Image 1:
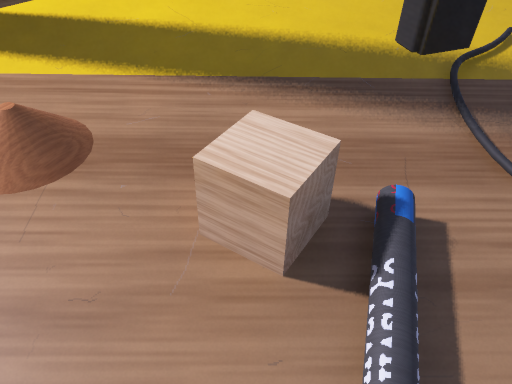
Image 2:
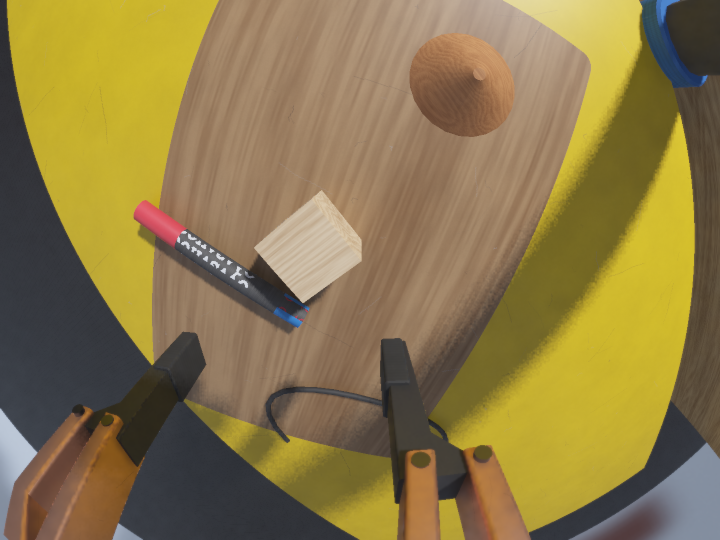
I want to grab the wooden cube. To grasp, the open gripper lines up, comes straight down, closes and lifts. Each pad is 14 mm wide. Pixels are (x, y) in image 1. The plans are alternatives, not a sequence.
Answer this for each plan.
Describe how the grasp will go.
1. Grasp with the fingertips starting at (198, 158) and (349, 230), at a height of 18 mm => It's held firmly, and lifts cleanly.
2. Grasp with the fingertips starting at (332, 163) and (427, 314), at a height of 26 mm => A finger hits the wooden cube on the way in.
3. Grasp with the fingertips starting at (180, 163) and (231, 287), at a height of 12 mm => It slips out as the fingers close.
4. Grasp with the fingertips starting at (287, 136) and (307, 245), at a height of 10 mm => A finger hits the wooden cube on the way in.
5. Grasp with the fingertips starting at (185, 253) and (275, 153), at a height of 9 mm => It's held firmly, and lifts cleanly.
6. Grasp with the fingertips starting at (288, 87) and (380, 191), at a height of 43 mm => The fingers miss it, and close on air.
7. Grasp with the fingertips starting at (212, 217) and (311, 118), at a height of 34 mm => It's held firmly, and lifts cleanly.
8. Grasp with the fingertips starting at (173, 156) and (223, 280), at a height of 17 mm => It slips out as the fingers close.
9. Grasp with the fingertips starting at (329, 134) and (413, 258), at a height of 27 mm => A finger catches its edge, and pushes it aside.
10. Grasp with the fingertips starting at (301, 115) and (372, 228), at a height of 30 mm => It slips out as the fingers close.
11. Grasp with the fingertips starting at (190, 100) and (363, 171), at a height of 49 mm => The fingers miss it, and close on air.
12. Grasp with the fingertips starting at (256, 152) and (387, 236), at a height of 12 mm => A finger hits the marker on the way in.
